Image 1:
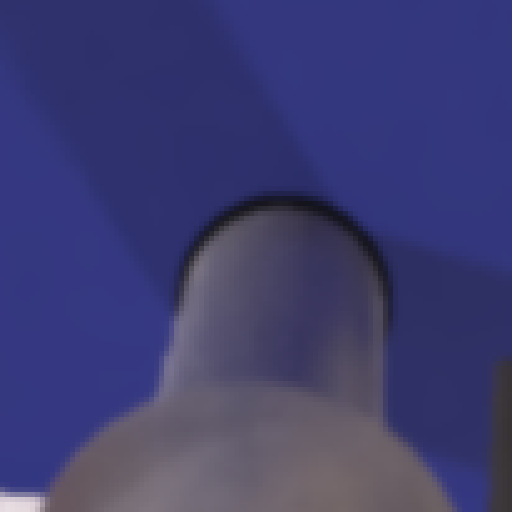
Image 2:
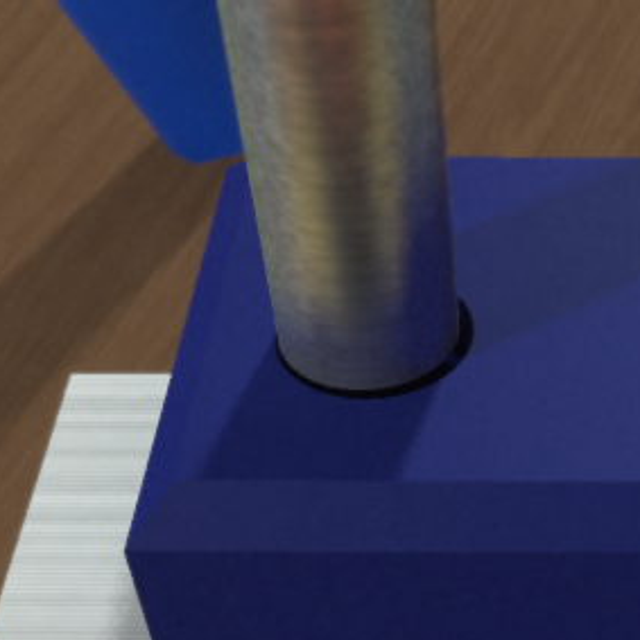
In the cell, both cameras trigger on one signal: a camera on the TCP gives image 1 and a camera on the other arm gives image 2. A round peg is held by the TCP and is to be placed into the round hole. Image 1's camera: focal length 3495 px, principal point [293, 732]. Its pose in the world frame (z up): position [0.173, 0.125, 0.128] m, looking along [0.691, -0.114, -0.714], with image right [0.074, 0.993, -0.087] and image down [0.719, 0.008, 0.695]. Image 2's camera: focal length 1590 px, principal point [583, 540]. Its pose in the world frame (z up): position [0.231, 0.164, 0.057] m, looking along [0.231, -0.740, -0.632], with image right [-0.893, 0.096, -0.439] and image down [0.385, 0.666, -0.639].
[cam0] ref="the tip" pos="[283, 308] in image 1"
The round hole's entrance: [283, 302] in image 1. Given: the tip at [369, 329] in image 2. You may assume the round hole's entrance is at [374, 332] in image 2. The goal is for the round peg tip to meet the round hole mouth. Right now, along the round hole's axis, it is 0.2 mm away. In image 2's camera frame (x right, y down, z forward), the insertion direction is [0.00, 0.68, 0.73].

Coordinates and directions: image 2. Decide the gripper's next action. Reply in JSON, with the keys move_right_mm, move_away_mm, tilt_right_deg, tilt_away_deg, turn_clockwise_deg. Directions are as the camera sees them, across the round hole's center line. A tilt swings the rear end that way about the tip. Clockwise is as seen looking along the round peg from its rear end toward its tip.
{"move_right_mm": 0.2, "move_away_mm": 0.0, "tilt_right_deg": 0, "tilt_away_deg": 0, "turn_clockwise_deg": 0}
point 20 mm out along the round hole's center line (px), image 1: [269, 430]
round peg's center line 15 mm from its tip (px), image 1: [272, 401]
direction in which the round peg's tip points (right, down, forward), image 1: [0.02, -0.31, 0.95]
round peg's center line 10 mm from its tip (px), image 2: [341, 111]
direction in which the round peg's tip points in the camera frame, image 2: [0.00, 0.68, 0.73]
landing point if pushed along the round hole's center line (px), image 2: [369, 332]
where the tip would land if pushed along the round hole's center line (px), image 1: [283, 307]
